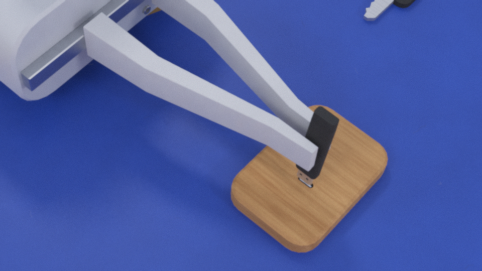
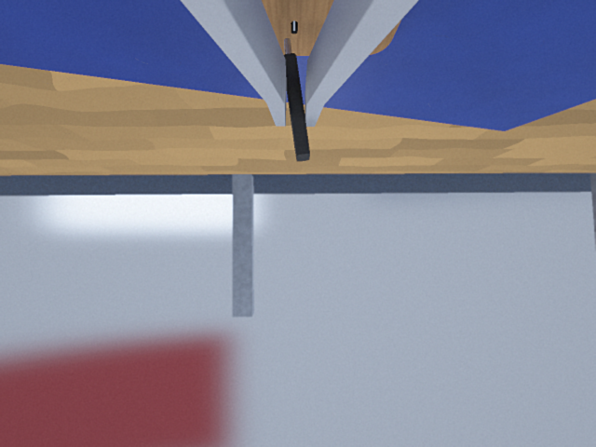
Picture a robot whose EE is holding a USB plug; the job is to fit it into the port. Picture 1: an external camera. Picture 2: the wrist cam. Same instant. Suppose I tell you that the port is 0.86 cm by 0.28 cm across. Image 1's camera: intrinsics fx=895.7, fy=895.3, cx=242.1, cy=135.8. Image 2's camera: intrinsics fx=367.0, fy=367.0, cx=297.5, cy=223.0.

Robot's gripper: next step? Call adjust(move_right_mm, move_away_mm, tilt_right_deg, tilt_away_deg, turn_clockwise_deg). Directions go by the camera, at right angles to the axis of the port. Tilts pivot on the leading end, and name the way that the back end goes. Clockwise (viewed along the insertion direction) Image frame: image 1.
adjust(1.0, 2.8, -3, -6, 0)
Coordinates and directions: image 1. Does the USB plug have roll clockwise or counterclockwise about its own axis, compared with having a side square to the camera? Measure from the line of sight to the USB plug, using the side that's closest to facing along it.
Clockwise
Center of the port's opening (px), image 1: (305, 181)
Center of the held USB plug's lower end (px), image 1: (304, 179)
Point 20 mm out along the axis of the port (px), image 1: (311, 159)
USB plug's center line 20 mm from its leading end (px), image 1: (313, 153)
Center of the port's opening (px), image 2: (294, 27)
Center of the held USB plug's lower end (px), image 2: (287, 43)
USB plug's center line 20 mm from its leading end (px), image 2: (294, 92)
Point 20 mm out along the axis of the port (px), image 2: (294, 76)
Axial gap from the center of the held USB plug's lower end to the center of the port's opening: 6.4 mm
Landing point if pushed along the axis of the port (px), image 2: (286, 28)
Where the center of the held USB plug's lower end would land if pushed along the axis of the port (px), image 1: (302, 186)
